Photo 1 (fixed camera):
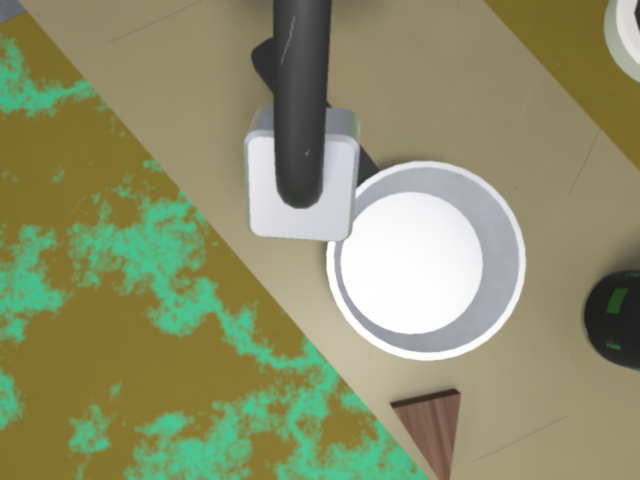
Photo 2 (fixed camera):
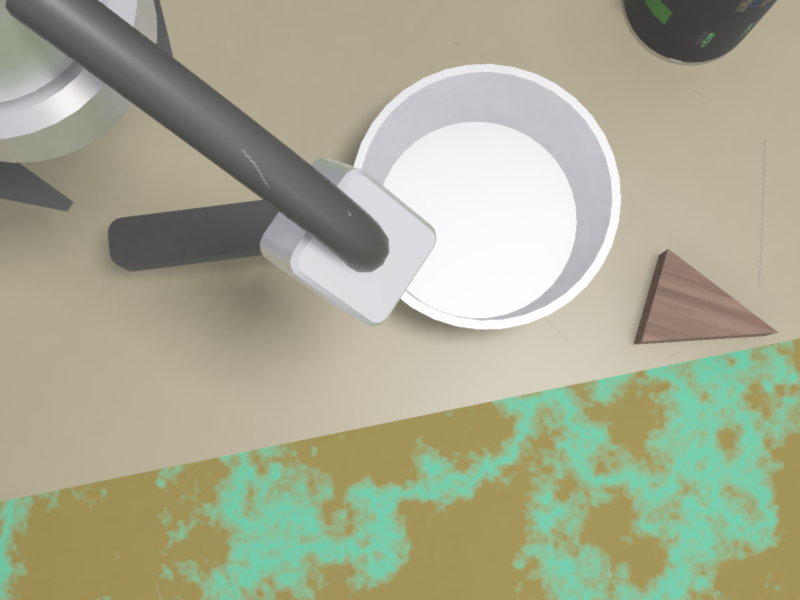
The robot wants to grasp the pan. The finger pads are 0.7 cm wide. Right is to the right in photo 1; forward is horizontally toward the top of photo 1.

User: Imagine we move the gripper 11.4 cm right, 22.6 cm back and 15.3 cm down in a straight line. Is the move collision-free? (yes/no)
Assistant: no
